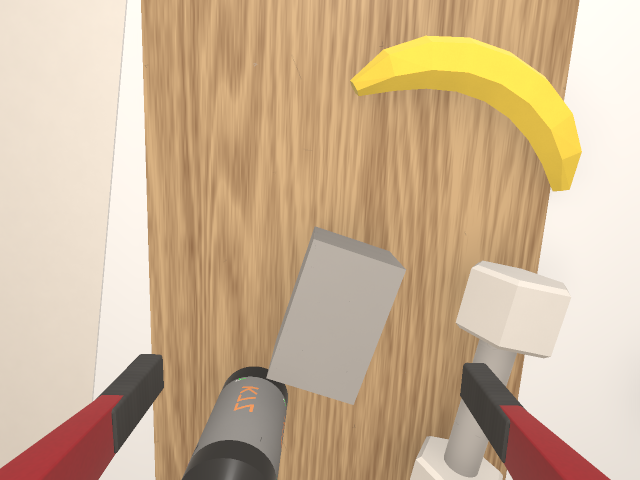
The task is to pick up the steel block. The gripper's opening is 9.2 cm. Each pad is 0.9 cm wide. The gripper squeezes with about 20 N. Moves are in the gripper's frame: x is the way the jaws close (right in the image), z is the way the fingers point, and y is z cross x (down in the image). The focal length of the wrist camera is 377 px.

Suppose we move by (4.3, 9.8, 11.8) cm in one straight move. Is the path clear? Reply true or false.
true
